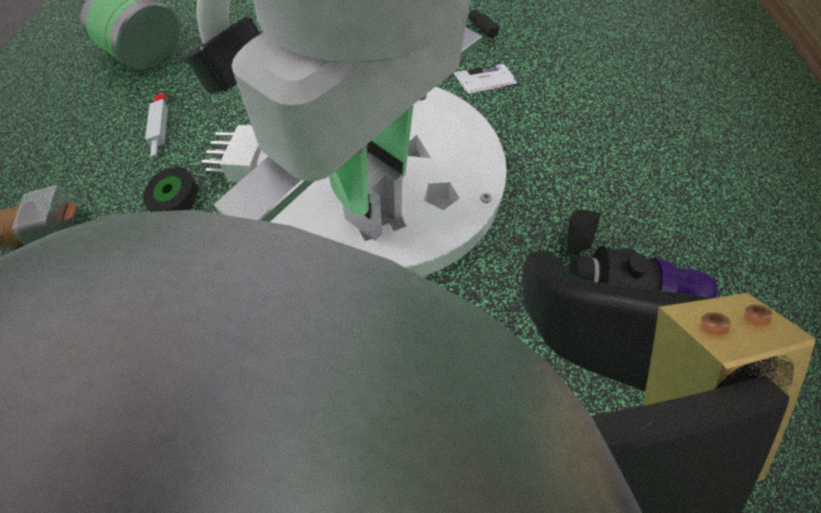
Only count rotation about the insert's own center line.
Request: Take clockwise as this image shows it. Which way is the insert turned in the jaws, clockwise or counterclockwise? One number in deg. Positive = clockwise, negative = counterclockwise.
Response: 0.0
